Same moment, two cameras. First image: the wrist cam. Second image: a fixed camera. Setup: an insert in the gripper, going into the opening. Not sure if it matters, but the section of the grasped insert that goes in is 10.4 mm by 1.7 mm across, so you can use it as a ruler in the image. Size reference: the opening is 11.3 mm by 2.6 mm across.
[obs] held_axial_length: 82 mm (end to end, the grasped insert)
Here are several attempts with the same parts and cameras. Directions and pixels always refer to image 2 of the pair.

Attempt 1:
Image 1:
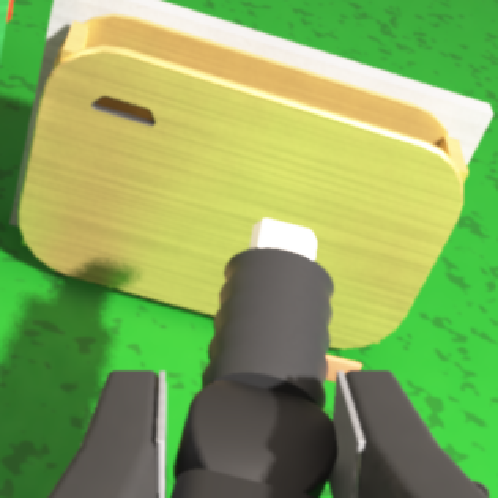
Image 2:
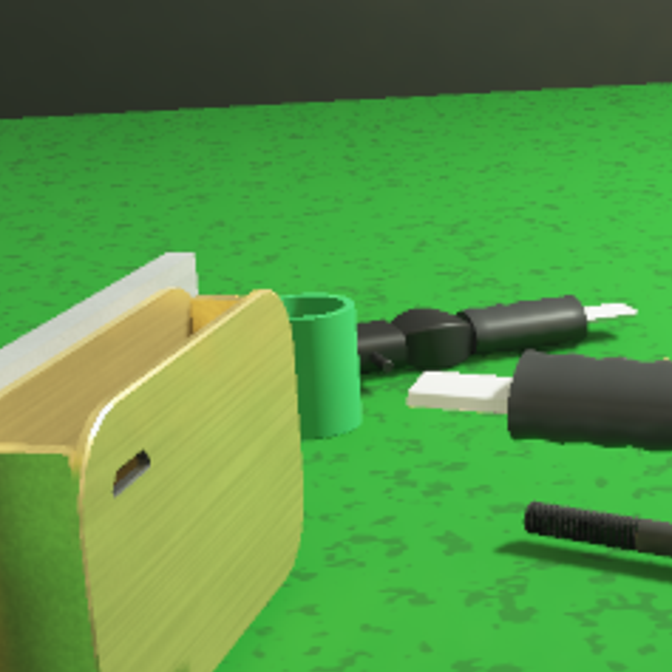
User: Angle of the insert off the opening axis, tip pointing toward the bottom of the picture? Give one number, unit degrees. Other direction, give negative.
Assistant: -3

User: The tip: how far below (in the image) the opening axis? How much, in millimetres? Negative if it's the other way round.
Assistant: -12.5

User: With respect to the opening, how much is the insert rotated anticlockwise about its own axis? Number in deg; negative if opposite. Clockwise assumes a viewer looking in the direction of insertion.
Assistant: 5

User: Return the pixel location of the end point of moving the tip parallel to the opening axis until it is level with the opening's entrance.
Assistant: (211, 380)

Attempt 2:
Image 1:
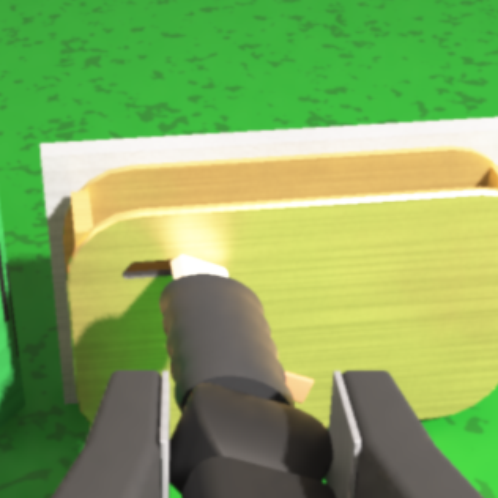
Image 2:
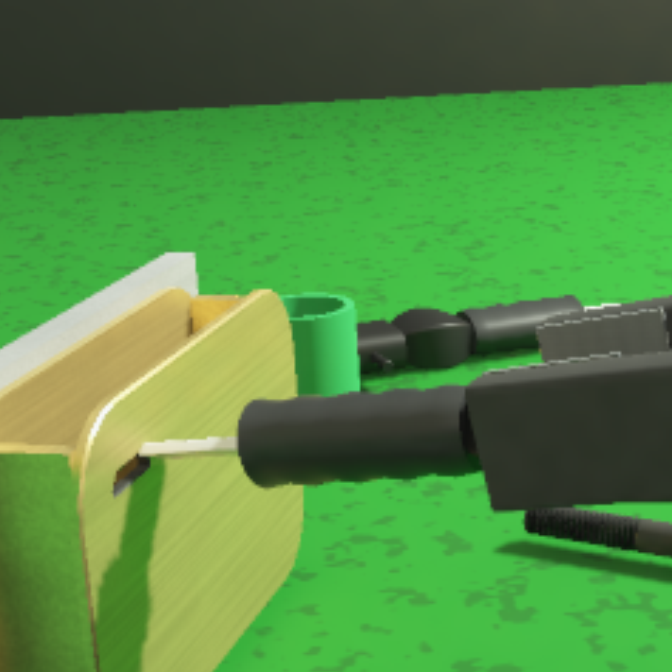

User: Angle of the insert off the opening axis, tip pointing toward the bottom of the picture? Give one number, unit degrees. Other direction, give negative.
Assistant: 5

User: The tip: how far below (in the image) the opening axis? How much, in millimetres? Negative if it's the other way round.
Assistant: -2.7

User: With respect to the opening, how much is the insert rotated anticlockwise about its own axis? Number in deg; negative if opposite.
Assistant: -22

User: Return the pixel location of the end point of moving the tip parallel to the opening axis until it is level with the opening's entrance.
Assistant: (152, 451)
